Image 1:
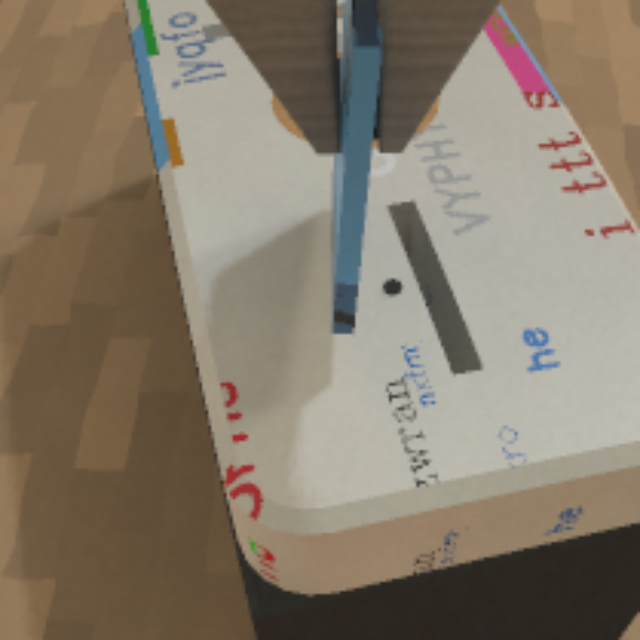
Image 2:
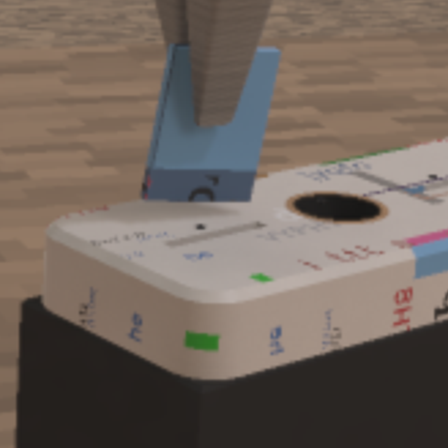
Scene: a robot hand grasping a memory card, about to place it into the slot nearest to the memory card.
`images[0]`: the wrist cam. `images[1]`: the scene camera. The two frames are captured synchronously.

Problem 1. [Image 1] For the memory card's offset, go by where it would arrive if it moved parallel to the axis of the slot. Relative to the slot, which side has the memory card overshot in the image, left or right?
Left
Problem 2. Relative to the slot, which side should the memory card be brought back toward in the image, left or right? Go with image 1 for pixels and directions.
Right
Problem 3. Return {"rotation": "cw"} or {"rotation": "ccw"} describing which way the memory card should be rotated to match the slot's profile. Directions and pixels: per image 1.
{"rotation": "ccw"}
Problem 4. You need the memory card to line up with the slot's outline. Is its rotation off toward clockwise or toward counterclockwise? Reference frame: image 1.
It's off toward clockwise.
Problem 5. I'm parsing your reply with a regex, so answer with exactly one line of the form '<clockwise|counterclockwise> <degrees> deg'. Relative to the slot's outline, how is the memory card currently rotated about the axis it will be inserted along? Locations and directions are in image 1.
clockwise 14 deg
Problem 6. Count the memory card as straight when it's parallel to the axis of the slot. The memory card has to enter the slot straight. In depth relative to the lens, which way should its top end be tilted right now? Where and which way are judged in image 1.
Toward the lens
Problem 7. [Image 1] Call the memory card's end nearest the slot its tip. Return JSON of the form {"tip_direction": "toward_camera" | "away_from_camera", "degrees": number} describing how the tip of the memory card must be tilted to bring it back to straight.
{"tip_direction": "away_from_camera", "degrees": 6}
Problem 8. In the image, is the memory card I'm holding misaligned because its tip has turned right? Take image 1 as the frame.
No
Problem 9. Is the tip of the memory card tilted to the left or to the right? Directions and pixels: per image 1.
The tip is tilted to the left.
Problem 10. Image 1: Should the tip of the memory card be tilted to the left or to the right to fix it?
The tip should be tilted to the right.
